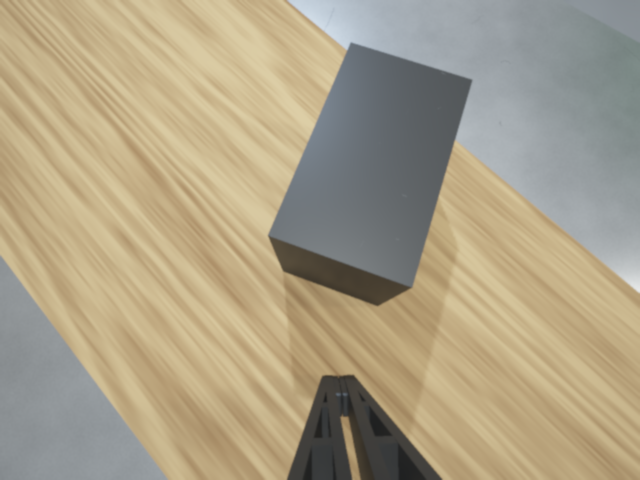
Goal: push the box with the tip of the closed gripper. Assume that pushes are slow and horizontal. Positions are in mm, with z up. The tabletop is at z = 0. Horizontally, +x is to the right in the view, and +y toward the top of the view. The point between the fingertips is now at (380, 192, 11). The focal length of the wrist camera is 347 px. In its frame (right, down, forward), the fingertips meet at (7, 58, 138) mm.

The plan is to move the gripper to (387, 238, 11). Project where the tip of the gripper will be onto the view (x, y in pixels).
(351, 270)

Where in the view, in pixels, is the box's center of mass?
(365, 187)

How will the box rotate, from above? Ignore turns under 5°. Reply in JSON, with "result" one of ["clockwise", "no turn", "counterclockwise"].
{"result": "no turn"}

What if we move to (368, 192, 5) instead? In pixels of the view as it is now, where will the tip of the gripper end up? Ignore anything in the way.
(308, 383)

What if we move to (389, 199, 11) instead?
(360, 368)
